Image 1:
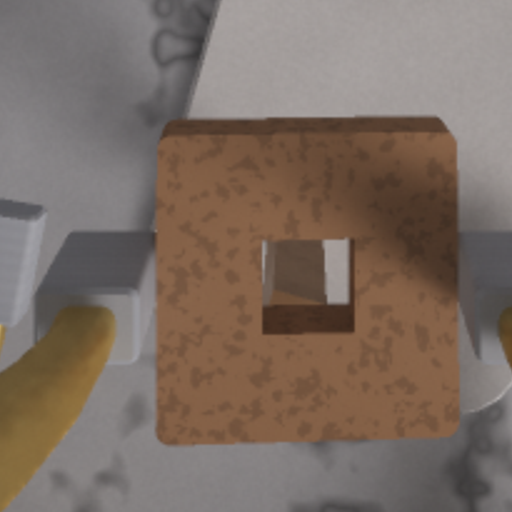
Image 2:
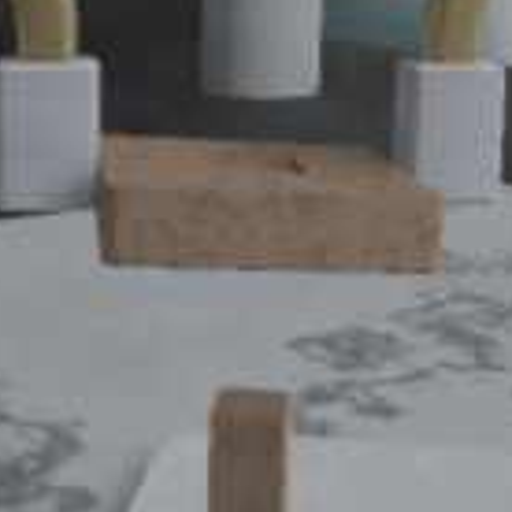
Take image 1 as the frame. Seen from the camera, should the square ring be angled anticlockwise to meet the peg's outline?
No
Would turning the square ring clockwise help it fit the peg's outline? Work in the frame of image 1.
Yes.
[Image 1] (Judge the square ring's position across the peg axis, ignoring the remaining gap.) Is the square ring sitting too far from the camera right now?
No
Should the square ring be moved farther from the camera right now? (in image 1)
Yes
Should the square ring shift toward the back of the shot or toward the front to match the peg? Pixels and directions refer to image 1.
Toward the back
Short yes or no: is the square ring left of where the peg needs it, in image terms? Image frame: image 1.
No
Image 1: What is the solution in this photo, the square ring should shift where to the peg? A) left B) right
A
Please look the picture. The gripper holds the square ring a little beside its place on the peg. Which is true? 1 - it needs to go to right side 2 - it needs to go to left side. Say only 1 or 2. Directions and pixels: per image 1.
2
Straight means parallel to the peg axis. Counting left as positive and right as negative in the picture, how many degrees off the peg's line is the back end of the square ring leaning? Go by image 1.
-3°
